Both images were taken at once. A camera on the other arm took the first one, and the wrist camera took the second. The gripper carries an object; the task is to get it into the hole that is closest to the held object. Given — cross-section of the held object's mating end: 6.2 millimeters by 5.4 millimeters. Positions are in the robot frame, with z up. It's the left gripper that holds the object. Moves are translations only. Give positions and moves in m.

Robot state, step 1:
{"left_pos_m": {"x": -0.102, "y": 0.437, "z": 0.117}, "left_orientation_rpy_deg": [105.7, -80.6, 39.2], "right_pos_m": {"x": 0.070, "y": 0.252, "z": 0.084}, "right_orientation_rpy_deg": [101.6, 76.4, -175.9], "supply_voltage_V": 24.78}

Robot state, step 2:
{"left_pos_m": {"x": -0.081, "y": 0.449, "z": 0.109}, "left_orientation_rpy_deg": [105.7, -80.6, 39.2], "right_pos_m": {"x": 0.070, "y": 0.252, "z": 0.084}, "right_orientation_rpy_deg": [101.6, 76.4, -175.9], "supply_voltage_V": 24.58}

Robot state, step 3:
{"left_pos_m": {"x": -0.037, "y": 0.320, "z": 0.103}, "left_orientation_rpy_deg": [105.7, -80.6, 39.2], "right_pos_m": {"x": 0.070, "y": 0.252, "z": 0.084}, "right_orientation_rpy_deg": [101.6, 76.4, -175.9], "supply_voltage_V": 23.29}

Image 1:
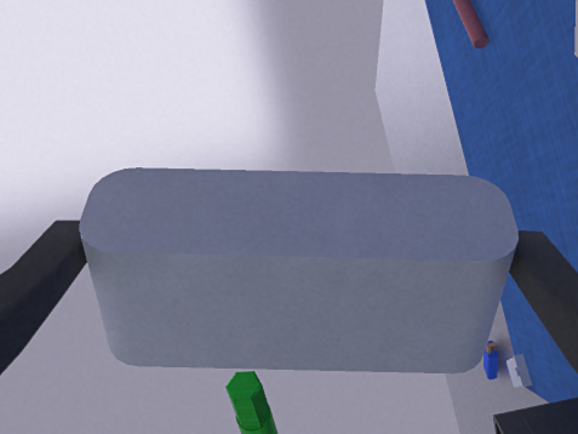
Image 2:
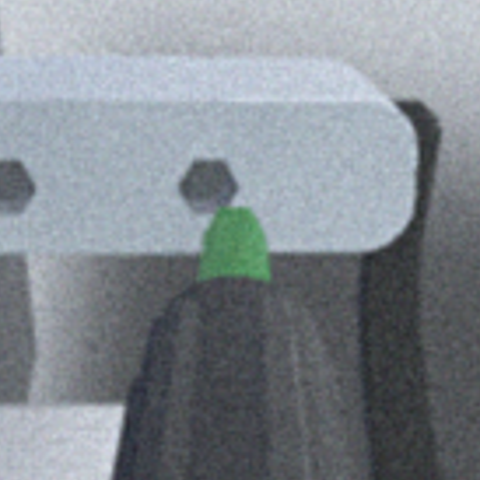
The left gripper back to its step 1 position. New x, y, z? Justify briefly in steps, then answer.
Now at {"x": -0.037, "y": 0.320, "z": 0.103}
Move by {"x": -0.065, "y": 0.117, "z": 0.014}
x: -0.037 - 0.065 = -0.102
y: 0.320 + 0.117 = 0.437
z: 0.103 + 0.014 = 0.117
Final answer: {"x": -0.102, "y": 0.437, "z": 0.117}
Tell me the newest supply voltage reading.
23.29 V
